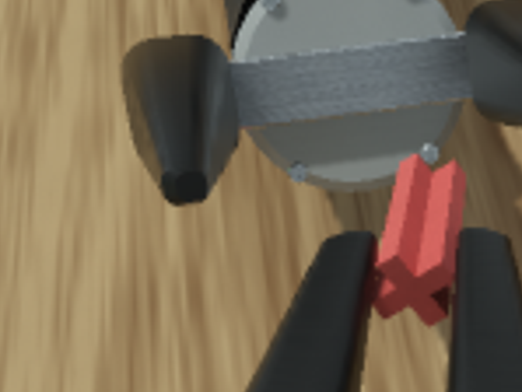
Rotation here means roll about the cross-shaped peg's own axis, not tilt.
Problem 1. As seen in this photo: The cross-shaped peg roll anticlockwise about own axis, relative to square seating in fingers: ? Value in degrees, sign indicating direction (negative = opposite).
31
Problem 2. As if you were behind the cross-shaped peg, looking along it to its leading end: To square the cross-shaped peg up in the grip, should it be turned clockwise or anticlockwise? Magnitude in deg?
clockwise, 31°
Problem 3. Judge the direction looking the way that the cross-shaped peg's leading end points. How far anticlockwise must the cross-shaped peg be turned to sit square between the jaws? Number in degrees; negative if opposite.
-31
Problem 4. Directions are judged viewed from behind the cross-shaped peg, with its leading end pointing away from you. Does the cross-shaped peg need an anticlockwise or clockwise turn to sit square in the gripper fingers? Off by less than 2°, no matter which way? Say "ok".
clockwise
